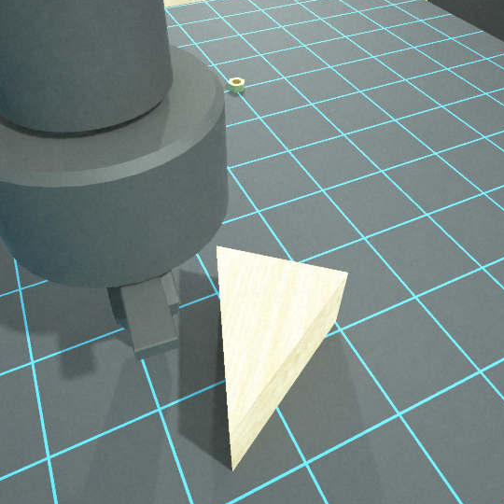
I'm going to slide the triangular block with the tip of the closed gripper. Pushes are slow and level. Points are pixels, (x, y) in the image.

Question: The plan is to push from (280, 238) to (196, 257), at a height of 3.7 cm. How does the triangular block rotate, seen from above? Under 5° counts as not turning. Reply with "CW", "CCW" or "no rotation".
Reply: CCW
